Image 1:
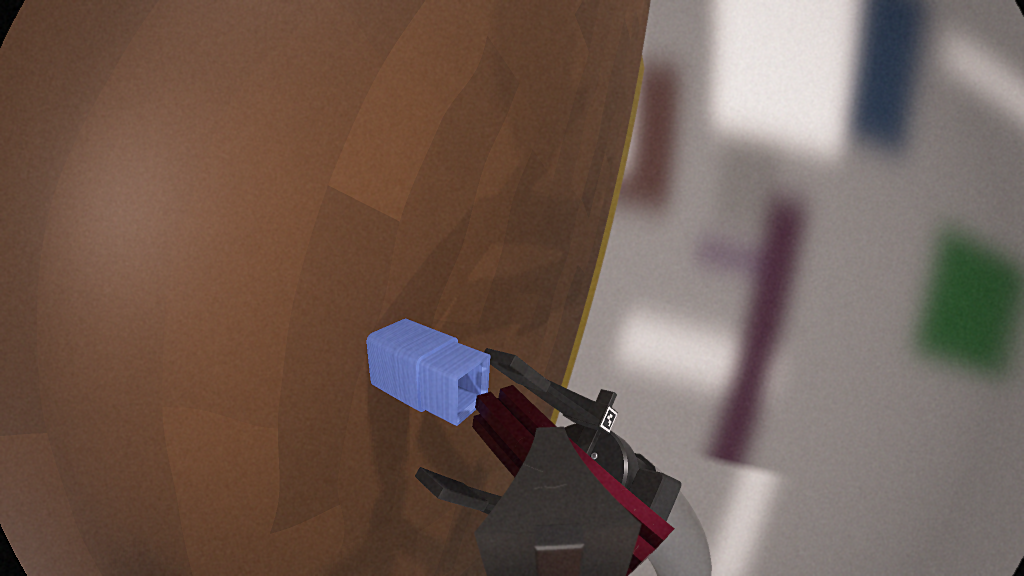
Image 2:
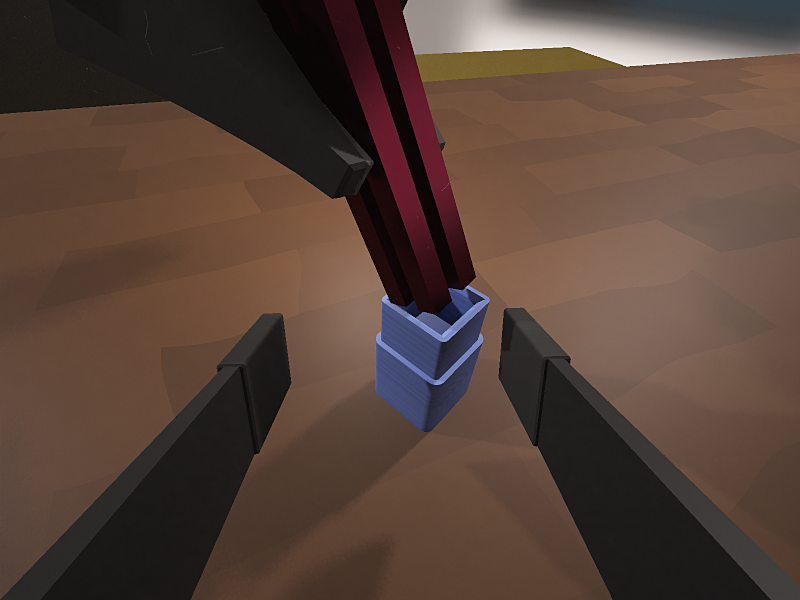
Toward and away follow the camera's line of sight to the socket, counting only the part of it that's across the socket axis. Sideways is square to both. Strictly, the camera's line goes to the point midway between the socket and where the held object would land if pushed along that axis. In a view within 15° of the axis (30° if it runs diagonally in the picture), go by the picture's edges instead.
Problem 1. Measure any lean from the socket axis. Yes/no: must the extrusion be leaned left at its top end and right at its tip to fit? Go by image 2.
no
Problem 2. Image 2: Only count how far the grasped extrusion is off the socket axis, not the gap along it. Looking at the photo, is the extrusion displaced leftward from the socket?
Yes
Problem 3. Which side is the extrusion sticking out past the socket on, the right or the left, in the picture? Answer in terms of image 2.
left
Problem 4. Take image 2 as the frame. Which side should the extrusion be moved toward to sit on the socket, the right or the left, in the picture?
right
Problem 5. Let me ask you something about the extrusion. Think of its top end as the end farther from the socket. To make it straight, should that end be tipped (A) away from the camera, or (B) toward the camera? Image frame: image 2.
B
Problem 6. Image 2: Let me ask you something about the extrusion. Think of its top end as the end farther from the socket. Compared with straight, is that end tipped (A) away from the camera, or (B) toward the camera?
A
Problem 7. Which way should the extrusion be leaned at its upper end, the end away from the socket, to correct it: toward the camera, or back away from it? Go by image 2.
Toward the camera
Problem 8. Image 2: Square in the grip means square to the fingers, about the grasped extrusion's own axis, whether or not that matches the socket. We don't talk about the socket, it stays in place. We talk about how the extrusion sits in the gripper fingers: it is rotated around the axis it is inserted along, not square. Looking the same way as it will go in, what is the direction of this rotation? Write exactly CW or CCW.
CW
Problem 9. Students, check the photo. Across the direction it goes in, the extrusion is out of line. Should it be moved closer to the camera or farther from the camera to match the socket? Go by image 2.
Farther
